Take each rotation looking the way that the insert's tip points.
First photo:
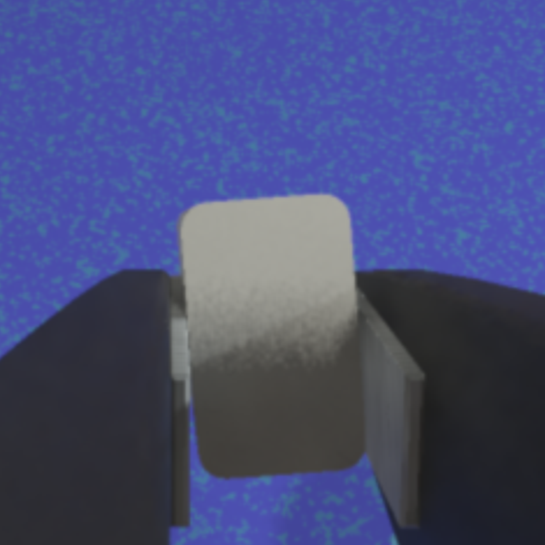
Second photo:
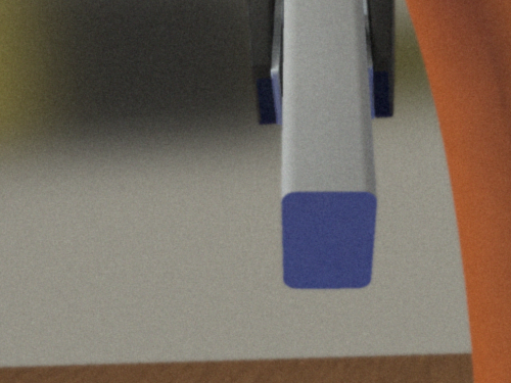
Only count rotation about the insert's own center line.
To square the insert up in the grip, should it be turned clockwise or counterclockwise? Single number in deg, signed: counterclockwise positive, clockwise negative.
-4

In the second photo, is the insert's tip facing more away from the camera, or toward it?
Toward

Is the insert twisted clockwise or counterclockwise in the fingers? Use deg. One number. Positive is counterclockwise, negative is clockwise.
+4
